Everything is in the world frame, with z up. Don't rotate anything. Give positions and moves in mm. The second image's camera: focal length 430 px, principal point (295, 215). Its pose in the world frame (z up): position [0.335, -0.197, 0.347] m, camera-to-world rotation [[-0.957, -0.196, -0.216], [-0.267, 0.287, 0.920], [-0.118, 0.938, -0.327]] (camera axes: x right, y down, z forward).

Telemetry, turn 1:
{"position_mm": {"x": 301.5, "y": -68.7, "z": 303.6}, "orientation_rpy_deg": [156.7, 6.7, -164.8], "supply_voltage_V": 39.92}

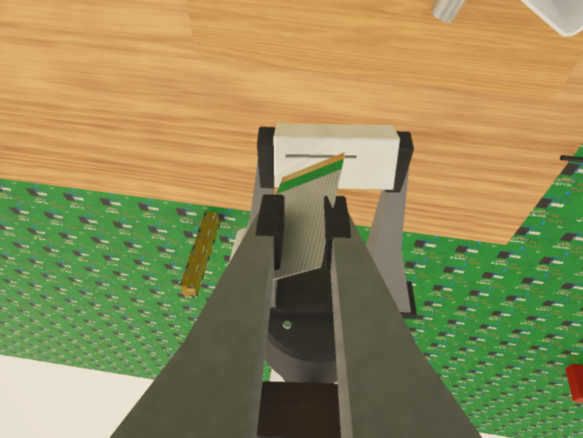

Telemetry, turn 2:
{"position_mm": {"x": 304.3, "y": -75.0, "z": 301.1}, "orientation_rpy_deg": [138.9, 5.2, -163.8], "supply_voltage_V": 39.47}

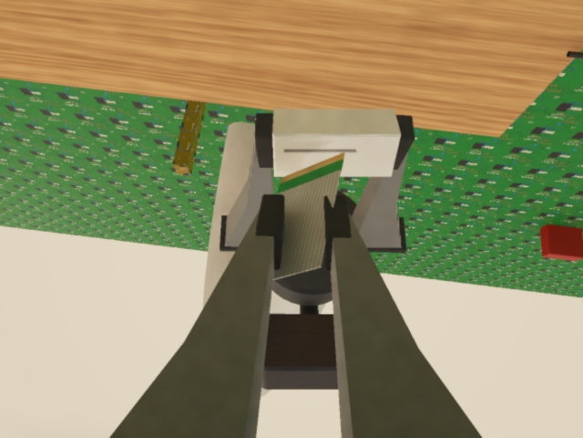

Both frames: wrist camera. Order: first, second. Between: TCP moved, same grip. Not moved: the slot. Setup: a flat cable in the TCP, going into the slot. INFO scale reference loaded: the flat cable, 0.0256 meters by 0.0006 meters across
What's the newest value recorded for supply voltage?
39.47 V
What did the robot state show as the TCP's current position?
{"x": 304.3, "y": -75.0, "z": 301.1}
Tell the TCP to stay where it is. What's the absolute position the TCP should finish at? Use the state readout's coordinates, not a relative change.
{"x": 304.3, "y": -75.0, "z": 301.1}
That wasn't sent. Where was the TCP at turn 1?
{"x": 301.5, "y": -68.7, "z": 303.6}
